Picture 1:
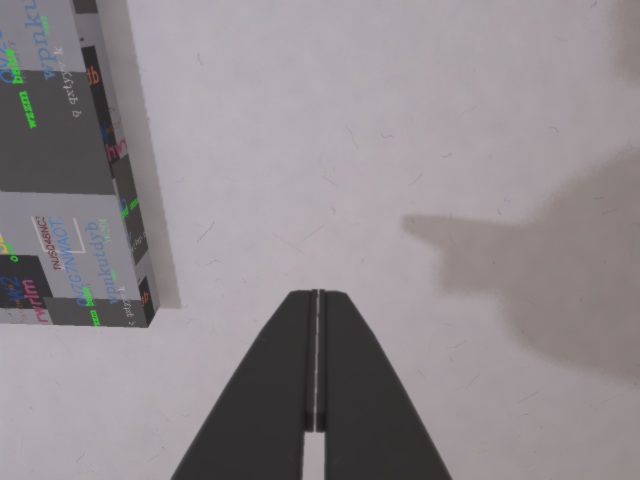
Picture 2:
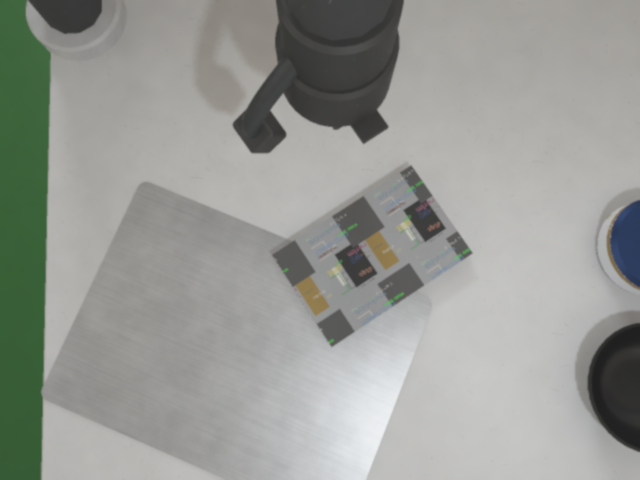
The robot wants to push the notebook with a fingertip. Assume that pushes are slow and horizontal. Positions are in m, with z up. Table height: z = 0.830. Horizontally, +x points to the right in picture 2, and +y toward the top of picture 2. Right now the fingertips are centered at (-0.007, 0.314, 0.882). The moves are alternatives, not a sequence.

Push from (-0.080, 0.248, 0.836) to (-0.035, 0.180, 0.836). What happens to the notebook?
It slides, and turns counterclockwise by about 20° (seen from above).

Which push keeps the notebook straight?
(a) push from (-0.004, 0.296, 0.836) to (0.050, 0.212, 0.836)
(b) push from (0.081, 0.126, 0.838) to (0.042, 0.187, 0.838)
(b)

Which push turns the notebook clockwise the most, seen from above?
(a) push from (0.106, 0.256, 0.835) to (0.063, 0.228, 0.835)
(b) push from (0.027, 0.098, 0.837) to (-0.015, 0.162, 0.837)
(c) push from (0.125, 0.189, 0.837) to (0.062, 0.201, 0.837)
(b)

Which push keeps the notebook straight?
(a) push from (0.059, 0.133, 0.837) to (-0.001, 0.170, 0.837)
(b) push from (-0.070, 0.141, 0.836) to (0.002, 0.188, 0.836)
(b)

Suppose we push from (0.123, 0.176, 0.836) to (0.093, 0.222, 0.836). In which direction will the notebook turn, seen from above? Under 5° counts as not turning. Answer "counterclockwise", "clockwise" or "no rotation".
counterclockwise

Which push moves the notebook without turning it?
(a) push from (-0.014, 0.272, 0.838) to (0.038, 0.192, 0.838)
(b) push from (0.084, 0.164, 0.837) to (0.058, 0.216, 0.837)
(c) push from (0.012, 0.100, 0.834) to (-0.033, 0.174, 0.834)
(a)

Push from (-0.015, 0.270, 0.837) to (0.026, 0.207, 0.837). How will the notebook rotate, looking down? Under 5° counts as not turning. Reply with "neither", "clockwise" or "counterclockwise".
neither

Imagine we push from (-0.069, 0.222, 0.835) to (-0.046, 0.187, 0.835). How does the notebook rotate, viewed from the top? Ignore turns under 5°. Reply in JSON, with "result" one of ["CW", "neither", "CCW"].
{"result": "CCW"}

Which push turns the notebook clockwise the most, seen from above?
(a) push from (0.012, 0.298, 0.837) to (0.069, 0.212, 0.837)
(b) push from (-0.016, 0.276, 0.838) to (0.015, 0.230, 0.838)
(a)
